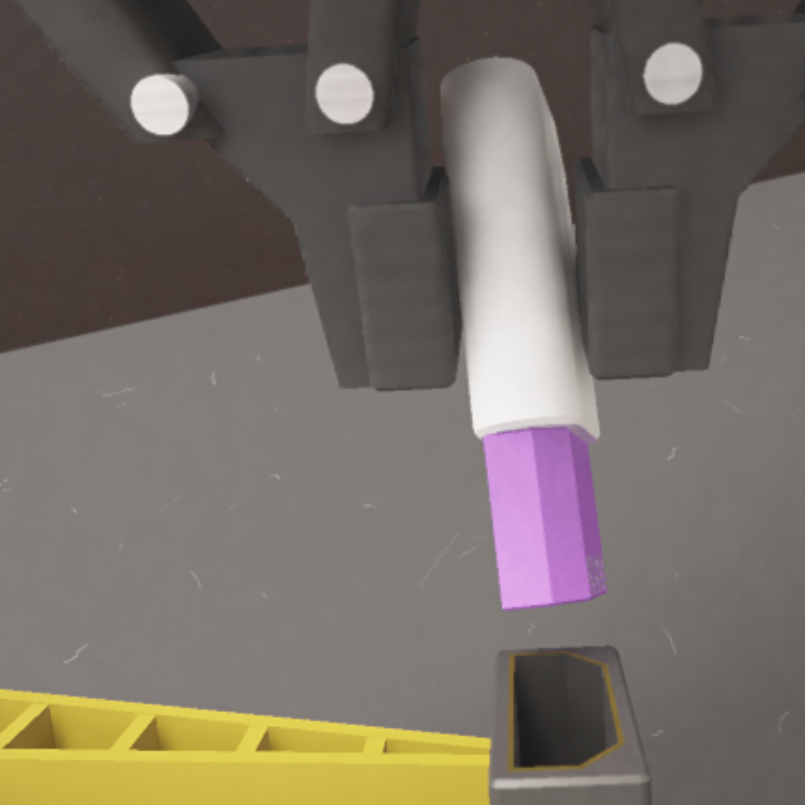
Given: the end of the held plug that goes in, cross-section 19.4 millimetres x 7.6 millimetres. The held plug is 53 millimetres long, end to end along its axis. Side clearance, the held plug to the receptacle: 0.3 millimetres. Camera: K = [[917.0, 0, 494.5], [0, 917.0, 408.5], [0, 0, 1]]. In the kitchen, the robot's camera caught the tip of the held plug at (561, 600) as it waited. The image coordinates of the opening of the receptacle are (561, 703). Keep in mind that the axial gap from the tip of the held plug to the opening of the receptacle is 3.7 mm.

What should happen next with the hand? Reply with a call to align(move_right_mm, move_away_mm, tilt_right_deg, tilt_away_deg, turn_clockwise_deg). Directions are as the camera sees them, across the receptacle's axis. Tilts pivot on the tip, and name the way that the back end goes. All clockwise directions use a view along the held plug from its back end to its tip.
align(-0.4, -14.3, 4, -18, -10)

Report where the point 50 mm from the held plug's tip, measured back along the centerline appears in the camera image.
(504, 135)

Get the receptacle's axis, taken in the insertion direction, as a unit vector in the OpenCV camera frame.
[0.05, 0.99, 0.15]

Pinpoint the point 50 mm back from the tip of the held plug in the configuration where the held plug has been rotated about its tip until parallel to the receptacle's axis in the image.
(538, 78)

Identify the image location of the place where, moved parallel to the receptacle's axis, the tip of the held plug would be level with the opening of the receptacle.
(563, 635)

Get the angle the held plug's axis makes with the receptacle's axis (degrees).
19°
